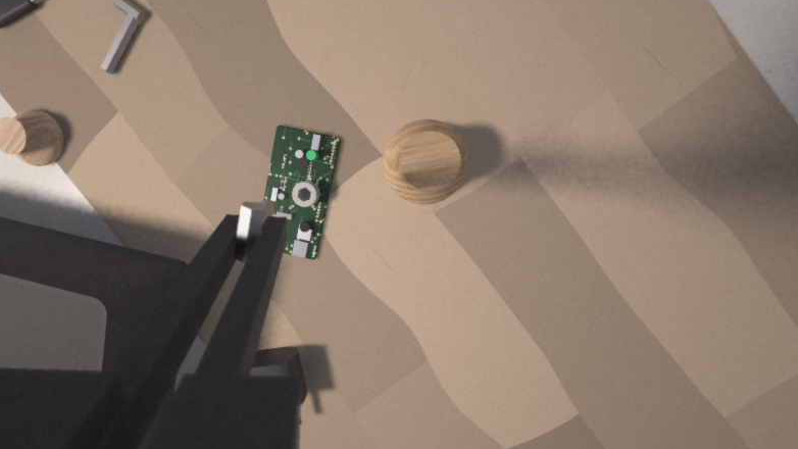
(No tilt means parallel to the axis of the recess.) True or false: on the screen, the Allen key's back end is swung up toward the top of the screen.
False
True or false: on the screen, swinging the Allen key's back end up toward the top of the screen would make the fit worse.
False
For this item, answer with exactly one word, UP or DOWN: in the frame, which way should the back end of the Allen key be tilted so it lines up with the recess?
UP
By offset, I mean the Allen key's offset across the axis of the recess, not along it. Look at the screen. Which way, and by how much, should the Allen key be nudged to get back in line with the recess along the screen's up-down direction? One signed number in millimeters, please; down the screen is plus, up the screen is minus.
-1.3 mm
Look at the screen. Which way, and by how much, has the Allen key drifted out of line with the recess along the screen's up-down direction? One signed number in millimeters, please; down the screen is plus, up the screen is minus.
+1.3 mm
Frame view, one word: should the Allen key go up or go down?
up
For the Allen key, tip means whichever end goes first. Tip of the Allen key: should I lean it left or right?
Right.
